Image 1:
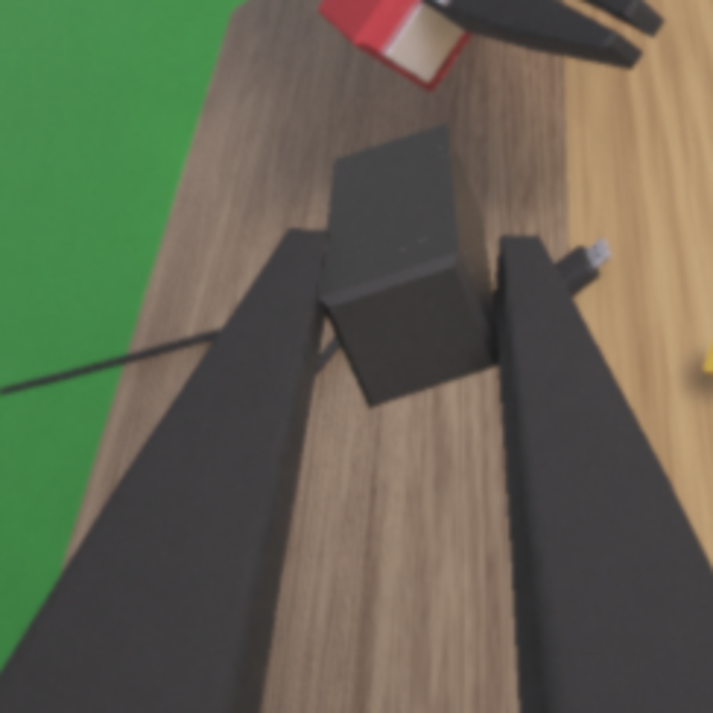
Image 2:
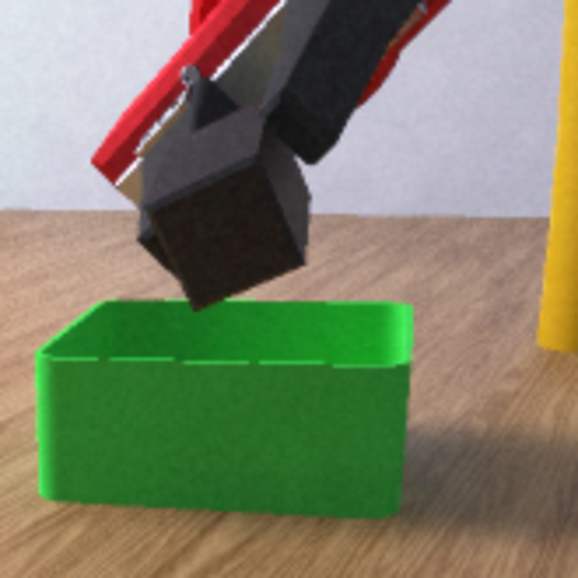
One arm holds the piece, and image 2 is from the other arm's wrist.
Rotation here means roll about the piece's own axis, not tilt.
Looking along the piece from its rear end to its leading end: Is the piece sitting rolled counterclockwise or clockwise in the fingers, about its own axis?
counterclockwise

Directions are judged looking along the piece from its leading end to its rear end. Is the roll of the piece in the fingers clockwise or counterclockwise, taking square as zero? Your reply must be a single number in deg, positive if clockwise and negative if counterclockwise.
21
